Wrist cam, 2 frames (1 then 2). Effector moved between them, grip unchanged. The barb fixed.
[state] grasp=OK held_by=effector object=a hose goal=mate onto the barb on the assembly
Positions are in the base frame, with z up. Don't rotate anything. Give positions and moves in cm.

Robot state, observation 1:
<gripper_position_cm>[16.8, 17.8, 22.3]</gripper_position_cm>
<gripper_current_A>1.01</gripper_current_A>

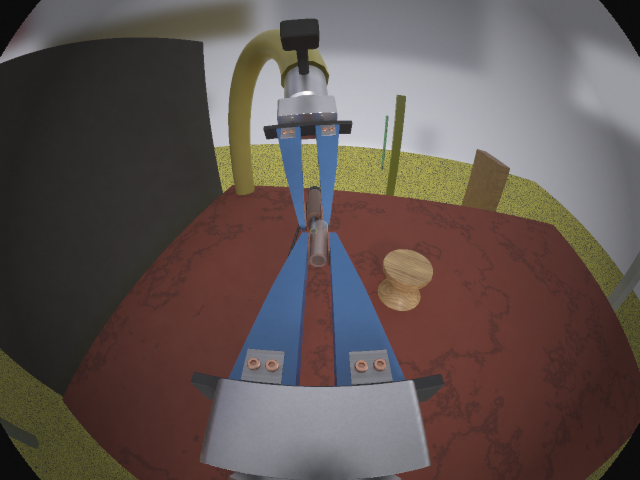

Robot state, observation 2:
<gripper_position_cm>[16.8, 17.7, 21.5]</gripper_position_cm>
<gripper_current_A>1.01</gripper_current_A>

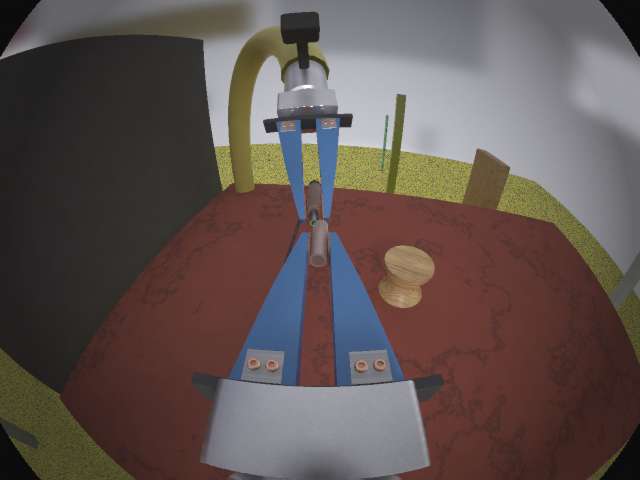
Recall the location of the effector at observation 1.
[16.8, 17.8, 22.3]
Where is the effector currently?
[16.8, 17.7, 21.5]
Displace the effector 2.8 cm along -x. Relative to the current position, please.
[-2.8, 0.0, 0.0]
